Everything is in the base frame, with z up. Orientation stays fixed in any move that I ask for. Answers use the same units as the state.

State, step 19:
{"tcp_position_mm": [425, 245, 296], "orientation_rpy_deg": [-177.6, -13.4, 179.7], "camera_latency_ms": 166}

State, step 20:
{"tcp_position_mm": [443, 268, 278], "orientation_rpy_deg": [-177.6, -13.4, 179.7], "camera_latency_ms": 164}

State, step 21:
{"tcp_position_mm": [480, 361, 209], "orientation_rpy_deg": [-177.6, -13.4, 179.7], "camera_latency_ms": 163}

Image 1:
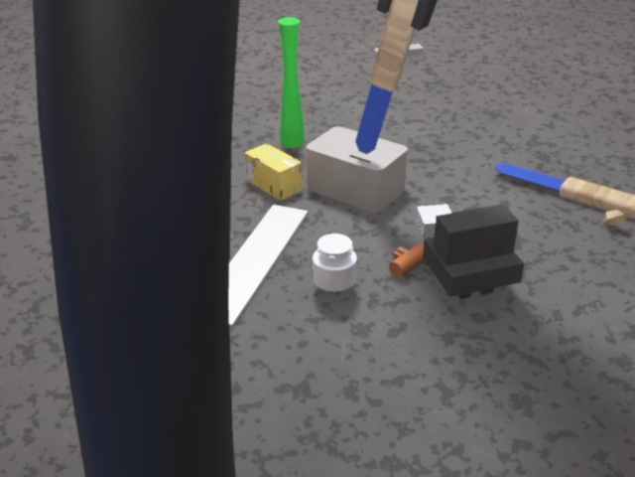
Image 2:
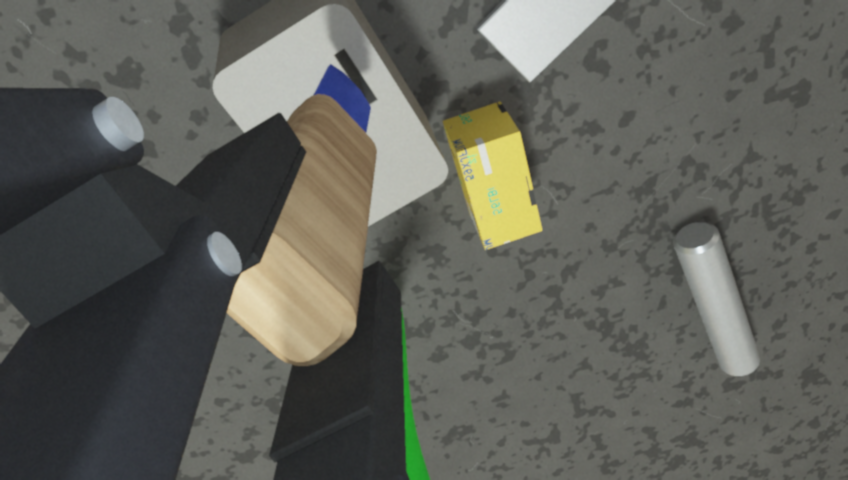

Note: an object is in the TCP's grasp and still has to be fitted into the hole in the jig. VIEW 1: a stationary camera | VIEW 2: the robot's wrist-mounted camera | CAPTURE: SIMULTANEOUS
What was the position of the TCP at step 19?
[425, 245, 296]
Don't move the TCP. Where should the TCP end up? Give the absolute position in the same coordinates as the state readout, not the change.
[480, 361, 209]
